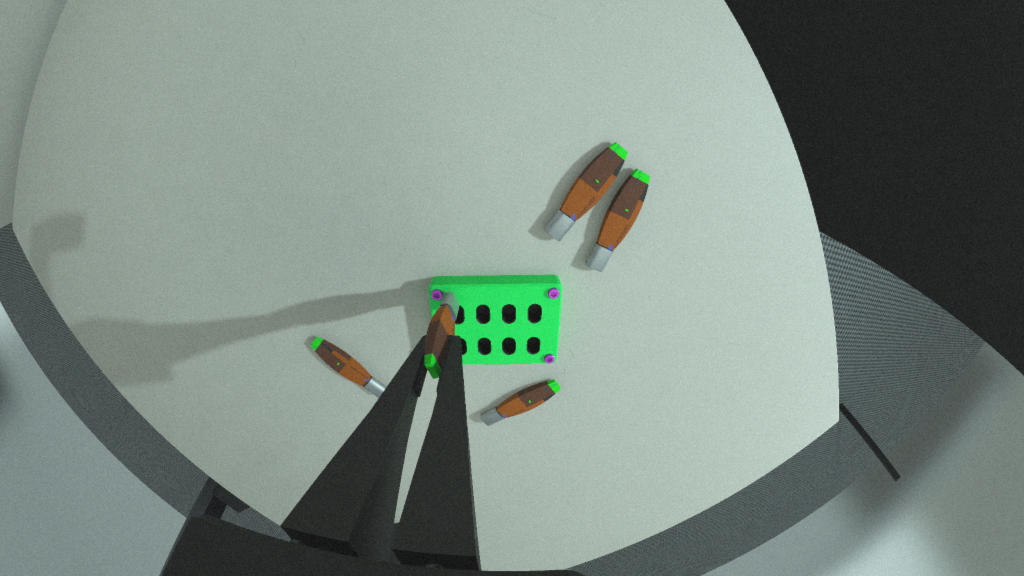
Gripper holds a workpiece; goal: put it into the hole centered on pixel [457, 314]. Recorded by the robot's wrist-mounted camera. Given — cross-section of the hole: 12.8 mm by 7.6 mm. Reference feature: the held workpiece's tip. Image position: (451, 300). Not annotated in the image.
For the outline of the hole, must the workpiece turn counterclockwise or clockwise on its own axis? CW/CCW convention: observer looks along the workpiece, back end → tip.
Clockwise

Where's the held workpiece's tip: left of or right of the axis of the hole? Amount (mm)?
Left, 5.1 mm

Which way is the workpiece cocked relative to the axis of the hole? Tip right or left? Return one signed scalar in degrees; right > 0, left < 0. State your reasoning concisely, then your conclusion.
Tip at (451, 300)
50 mm back along its center line: (437, 350)
If it were straight, that would be at (440, 351)
The difference has a component of 3.0 px left
At about 2.12 px/mm, that's 3.0 / 2.12 = 1.4 mm
Its back end leans asin(1.4 / 50) = 2° that way, so its tip points right
Final answer: 2

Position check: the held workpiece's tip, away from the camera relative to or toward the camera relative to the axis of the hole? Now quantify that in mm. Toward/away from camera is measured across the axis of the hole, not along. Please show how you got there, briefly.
Tip at (451, 300), hole at (457, 314)
Gap along the axis ≈ 3.7 mm
Pushed straight in, it lands at (452, 297)
Its miss has a component of 15.7 px toward the camera
Scale that way ≈ 1.45 px/mm
Offset = 15.7 / 1.45 = 10.8 mm
Final answer: Toward, 10.8 mm

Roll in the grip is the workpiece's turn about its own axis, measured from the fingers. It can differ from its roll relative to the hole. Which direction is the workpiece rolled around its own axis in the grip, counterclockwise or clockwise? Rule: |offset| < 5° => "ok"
Counterclockwise

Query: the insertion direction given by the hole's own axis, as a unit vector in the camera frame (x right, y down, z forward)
[-0.03, -0.44, 0.90]

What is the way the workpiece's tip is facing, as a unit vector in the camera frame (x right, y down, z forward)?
[0.00, -0.44, 0.90]

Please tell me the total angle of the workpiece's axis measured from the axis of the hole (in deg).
2°
